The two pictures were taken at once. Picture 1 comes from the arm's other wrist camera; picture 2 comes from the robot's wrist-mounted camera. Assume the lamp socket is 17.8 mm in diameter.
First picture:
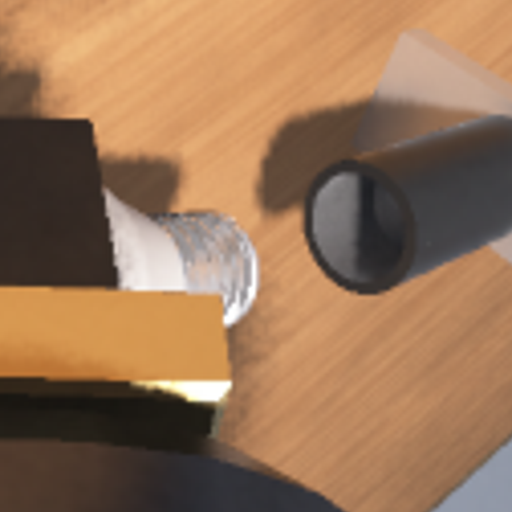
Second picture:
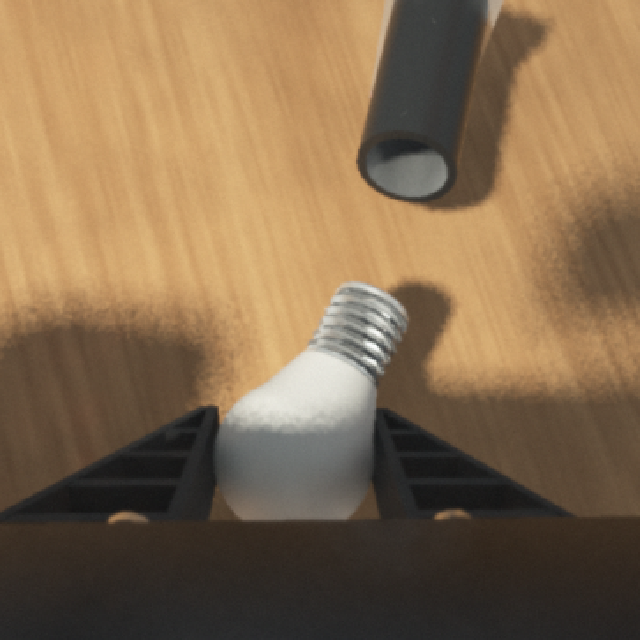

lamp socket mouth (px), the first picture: [356, 228]
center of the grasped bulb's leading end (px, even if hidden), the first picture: [212, 270]
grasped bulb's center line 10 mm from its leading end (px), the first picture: [167, 276]
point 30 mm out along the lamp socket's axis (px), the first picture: [227, 278]
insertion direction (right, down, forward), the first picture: [0.76, -0.27, 0.59]
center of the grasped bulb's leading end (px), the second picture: [373, 305]
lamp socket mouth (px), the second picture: [406, 169]
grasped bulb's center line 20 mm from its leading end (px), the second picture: [331, 387]
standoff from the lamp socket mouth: 31.6 mm
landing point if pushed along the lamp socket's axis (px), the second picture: [402, 174]
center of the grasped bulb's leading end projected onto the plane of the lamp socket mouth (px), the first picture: [349, 219]
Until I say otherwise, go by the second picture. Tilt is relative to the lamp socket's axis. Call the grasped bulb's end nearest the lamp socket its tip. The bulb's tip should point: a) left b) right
a
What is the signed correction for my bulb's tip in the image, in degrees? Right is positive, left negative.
-14°
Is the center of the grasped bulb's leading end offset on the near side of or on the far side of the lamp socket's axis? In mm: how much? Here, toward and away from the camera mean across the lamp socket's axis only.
far side, 1.8 mm
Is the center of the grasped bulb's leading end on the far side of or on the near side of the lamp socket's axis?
far side
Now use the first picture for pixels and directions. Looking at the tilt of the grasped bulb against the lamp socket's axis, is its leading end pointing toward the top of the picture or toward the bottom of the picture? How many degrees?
down, 8 degrees
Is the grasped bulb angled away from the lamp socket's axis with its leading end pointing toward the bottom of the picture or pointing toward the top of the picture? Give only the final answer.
down
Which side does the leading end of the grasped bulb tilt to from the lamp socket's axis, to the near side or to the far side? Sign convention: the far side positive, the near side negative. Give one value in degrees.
11
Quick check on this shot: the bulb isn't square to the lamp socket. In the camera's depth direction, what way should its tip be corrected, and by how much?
Toward the camera, 11°
